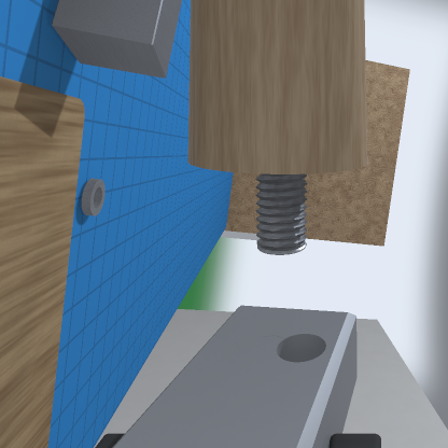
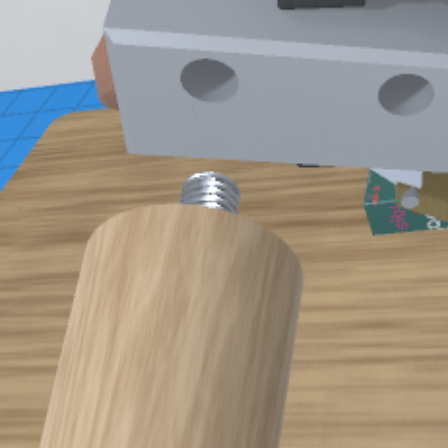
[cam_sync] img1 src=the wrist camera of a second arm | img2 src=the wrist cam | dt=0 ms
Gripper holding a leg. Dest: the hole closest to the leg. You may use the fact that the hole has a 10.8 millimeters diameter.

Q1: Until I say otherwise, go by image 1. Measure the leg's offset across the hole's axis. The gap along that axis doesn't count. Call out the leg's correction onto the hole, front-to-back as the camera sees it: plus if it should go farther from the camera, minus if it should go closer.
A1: +2 mm
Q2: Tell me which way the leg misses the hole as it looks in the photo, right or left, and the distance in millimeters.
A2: Left, 3 millimeters
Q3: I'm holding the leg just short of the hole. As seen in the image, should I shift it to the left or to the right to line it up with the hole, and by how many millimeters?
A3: To the right, 3 mm
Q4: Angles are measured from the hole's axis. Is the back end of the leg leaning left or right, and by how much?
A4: Right, 2.4°
